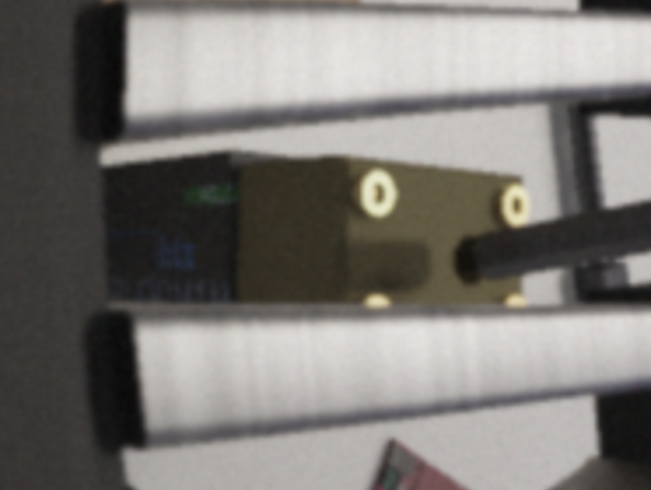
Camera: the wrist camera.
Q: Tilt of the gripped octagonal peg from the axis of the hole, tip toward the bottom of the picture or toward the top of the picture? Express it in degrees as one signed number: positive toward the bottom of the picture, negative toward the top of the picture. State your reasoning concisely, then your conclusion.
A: Tip at x=491, y=256
20 mm back along its center line: x=593, y=237
If it were straight, that would be at x=592, y=255
The difference has a component of 18.2 px toward the top of the picture
At about 7.14 px/mm, that's 18.2 / 7.14 = 2.5 mm
Its rear end leans asin(2.5 / 20) = 7° that way, so its tip points toward the bottom of the picture
Answer: +7

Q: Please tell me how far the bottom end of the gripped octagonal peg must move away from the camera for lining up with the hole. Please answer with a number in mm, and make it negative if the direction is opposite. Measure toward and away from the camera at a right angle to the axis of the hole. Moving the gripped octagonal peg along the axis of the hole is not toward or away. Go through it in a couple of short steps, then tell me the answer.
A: Tip at x=491, y=256, hole at x=471, y=260
Gap along the axis ≈ 10.0 mm
Pushed straight in, it lands at x=445, y=257
Its miss has a component of 25.3 px nearer to the camera
Scale that way ≈ 4.4 px/mm
Offset = 25.3 / 4.4 = 5.8 mm
Answer: +5.8

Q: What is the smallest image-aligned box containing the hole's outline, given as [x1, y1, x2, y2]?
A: [454, 236, 487, 284]

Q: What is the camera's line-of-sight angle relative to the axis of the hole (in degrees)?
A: 45°

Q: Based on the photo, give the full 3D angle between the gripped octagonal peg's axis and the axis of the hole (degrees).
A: 8°
